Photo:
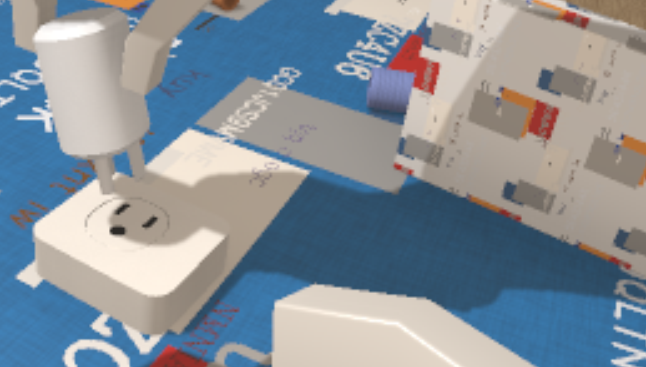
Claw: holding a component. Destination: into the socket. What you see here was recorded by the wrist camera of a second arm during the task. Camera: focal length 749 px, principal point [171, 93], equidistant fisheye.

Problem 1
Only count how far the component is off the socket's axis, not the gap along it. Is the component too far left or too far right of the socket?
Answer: left
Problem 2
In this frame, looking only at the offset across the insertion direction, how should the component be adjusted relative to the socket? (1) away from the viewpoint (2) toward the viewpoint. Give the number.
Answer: 1
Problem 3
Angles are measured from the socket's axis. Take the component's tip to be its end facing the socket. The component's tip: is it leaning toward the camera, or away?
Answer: toward
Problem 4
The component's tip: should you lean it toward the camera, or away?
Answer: away
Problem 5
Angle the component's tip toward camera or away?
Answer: away
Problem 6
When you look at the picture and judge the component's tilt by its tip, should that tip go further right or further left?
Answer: The tip should go further left.
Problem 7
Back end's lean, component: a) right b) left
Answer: b
